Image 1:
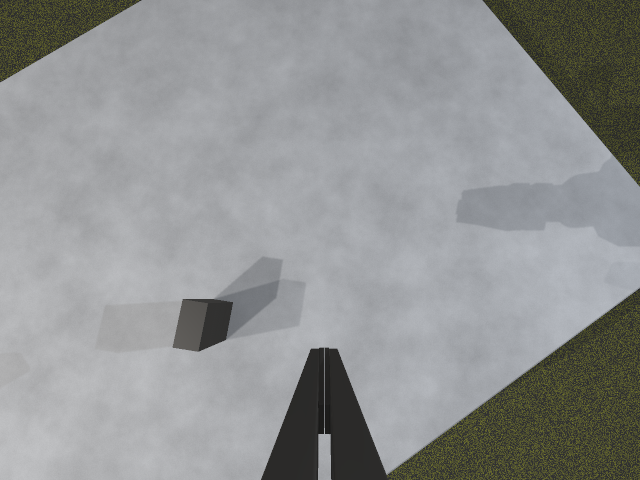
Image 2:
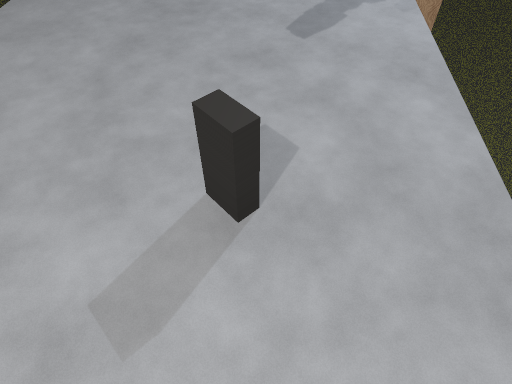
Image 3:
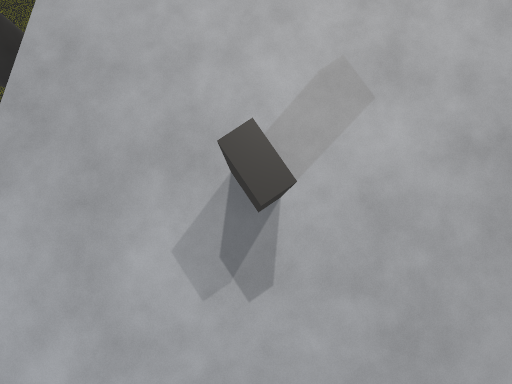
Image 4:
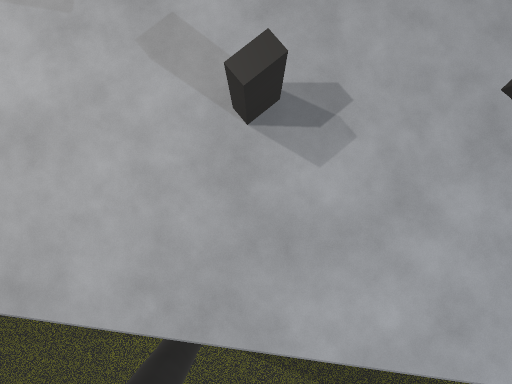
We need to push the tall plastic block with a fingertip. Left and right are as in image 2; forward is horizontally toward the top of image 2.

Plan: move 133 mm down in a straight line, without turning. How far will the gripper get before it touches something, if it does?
All the way
